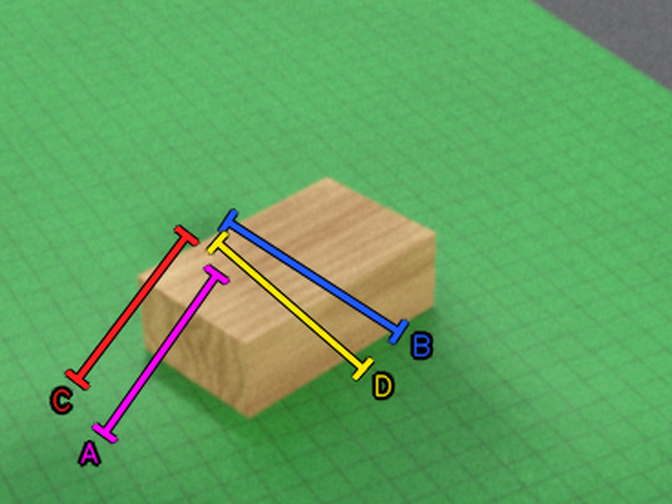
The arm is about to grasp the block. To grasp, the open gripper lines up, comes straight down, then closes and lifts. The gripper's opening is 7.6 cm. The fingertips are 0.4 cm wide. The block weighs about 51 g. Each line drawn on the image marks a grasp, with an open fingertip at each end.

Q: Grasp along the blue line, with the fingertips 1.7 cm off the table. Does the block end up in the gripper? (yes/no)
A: yes
